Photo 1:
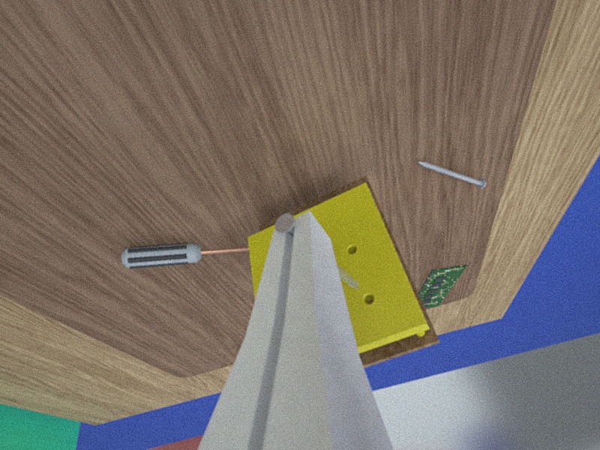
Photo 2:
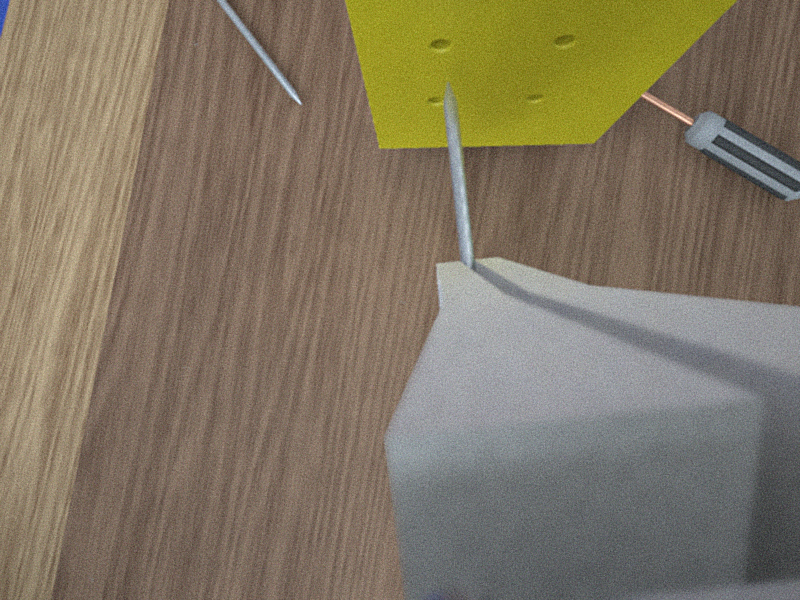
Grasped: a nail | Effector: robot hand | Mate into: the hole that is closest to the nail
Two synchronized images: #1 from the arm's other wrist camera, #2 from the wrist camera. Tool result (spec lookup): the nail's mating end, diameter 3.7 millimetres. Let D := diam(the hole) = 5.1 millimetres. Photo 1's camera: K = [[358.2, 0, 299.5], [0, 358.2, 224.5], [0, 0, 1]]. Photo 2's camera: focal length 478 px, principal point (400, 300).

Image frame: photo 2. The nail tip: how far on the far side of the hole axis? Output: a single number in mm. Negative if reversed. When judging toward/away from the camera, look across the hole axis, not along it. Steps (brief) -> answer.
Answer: Photo 2: tip at (448, 82), hole at (440, 46)
Photo 1: tip at (358, 288), hole at (368, 298)
Let g be the gap along the axis, d the offset away from photo 2's camera, and s the offset to the right in photo 2
s ≈ 1.8 mm
In photo 2 it looks 8.6 mm out along the axis: 0.87 g + 0.5 d = 8.6
In photo 1 it looks 7.1 mm out along the axis: 0.44 g + 0.87 d + 0.24 s = 7.1
Solving: g = 7.7 mm, d = 3.8 mm
Answer: 3.8

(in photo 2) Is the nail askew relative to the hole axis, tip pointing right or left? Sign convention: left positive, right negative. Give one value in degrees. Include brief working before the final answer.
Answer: Tip at (448, 82)
30 mm back along its center line: (460, 193)
If it were straight, that would be at (449, 193)
The difference has a component of 10.6 px right
At about 3.81 px/mm, that's 10.6 / 3.81 = 2.8 mm
Its tail end leans asin(2.8 / 30) = 5° that way, so its tip points left
Answer: 5
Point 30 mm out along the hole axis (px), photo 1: (350, 275)
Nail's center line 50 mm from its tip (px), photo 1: (310, 246)
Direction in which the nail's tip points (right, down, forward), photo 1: [0.51, 0.47, 0.72]
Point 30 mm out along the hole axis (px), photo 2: (442, 160)
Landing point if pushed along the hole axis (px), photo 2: (447, 53)
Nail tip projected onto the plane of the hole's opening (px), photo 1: (362, 293)
